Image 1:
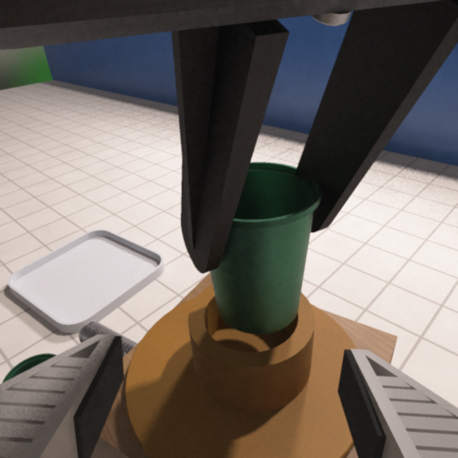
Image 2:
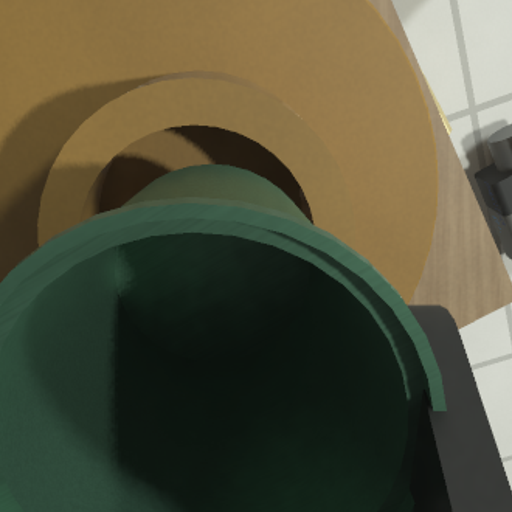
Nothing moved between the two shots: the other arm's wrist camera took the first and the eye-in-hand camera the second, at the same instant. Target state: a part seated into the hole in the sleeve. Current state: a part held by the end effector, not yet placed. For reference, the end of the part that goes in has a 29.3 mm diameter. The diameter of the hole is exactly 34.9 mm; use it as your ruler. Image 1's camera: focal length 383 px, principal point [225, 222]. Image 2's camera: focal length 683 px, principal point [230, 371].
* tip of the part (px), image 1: [257, 303]
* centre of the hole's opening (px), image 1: [250, 314]
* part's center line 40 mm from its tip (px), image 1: [255, 207]
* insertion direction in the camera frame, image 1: [0.06, 0.85, 0.52]
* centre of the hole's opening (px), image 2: [197, 250]
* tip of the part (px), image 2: [212, 271]
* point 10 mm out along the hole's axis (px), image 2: [194, 270]
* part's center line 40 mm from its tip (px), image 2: [201, 409]
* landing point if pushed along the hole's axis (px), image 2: [212, 259]
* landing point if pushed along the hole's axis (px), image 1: [257, 314]
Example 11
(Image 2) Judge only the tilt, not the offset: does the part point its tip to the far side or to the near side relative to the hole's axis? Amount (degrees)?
0°
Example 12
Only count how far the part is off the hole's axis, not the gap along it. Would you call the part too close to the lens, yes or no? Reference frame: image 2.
No
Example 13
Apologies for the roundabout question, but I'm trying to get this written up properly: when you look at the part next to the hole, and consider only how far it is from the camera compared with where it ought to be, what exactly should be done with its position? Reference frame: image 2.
Move it closer to the camera
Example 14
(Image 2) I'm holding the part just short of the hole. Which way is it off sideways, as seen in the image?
Right.
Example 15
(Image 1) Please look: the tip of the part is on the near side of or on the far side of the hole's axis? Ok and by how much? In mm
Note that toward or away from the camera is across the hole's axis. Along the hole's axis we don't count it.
near side, 0.1 mm
